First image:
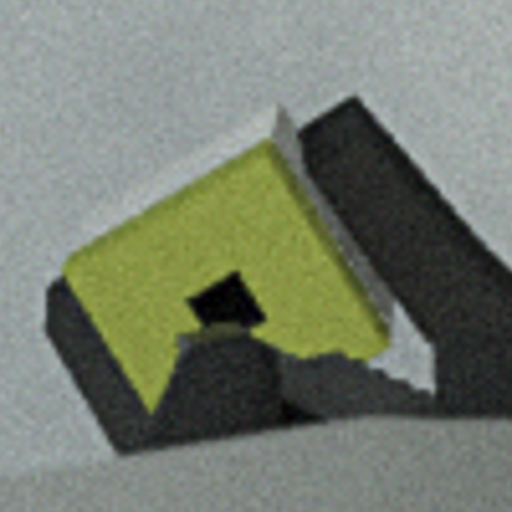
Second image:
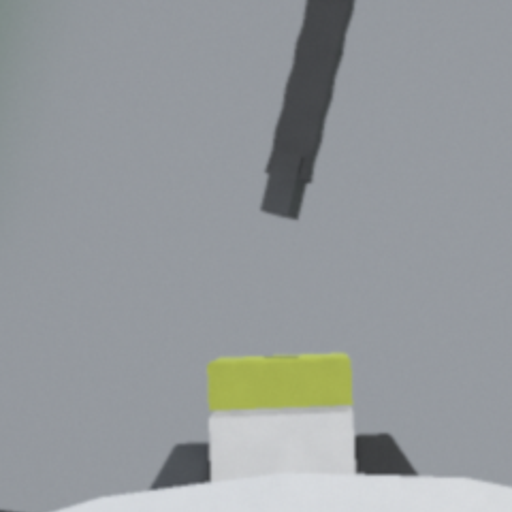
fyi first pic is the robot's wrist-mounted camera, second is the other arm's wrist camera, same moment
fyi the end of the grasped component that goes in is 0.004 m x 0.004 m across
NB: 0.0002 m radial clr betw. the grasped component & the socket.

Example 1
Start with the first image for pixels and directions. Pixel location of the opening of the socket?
(226, 310)
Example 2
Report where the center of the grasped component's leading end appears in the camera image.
(208, 355)
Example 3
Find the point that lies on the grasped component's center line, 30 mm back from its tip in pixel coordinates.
(294, 404)
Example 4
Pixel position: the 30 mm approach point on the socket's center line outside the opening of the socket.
(199, 408)
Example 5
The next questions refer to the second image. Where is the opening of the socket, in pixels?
(281, 357)
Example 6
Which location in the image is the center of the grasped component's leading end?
(279, 215)
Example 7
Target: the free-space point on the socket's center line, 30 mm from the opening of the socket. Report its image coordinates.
(273, 134)
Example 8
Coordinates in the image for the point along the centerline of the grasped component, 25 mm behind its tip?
(322, 35)
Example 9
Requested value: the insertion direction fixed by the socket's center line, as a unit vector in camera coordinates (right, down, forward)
[0.03, 1.00, 0.01]
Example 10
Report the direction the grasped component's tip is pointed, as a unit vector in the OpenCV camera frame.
[-0.24, 0.97, 0.00]
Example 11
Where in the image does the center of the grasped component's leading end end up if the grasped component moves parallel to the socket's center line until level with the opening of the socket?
(284, 356)
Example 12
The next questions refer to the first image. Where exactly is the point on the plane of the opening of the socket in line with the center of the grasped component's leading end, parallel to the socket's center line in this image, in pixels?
(224, 297)
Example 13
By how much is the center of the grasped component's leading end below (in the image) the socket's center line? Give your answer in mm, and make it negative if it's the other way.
-1
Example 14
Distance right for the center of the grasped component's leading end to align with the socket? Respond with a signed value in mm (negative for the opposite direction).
0
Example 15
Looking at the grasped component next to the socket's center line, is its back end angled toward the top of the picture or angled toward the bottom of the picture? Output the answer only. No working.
up
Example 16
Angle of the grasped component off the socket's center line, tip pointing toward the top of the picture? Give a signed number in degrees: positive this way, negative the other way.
-7
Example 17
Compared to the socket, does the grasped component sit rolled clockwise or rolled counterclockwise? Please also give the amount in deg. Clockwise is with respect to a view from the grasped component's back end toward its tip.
clockwise, 21 degrees
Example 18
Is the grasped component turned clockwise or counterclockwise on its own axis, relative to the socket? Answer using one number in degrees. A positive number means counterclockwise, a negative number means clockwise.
-21
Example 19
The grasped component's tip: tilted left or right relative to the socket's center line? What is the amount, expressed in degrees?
left, 14 degrees
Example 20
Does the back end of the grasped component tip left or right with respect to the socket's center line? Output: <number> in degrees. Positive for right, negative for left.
14
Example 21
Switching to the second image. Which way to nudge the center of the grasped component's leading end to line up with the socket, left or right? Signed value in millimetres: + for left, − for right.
0
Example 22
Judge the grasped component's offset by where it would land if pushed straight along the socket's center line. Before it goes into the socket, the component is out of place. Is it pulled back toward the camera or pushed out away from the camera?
Pushed out
